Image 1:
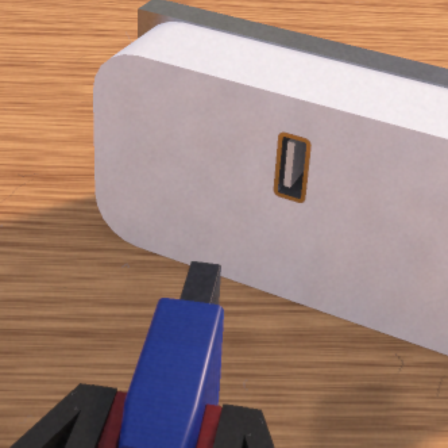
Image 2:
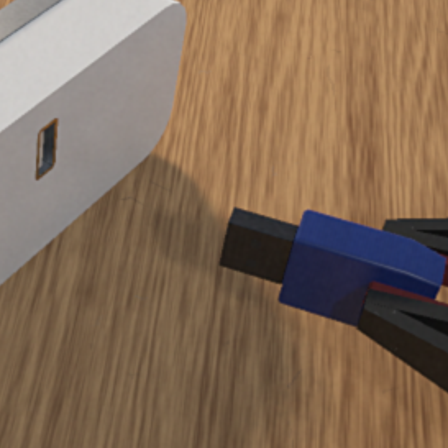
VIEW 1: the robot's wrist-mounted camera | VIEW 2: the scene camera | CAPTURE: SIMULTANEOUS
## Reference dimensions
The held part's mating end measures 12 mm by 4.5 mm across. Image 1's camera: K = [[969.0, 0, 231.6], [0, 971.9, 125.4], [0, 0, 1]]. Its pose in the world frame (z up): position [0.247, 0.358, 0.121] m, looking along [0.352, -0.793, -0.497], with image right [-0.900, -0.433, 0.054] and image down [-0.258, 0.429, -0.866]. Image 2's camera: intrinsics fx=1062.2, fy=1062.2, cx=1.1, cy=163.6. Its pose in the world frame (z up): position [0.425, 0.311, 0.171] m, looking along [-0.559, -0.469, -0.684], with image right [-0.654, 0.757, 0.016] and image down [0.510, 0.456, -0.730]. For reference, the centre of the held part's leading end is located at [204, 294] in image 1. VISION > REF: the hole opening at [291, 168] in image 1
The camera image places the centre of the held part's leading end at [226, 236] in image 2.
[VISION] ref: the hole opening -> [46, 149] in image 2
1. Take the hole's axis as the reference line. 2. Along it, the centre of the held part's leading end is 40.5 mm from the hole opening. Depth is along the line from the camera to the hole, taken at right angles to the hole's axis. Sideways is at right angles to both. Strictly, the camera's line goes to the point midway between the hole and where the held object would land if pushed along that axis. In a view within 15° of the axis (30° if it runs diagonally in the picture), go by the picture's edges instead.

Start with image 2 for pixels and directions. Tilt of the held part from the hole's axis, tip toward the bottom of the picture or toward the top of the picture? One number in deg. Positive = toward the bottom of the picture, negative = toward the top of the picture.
+13
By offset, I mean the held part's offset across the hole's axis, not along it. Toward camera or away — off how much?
1.1 mm away from the camera.
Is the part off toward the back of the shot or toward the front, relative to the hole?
Toward the back
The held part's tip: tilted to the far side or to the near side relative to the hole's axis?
Near side
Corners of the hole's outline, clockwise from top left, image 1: [282, 135], [306, 142], [300, 199], [277, 192]
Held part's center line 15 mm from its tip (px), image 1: [185, 363]
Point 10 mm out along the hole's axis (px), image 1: [270, 194]
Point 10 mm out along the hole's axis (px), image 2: [85, 172]
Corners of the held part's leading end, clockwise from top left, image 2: [234, 205], [224, 249], [218, 266], [227, 222]
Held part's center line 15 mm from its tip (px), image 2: [306, 260]
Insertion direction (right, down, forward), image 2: [-0.76, -0.46, 0.47]
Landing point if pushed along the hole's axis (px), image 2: [55, 139]
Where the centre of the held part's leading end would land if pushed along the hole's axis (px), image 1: [306, 167]
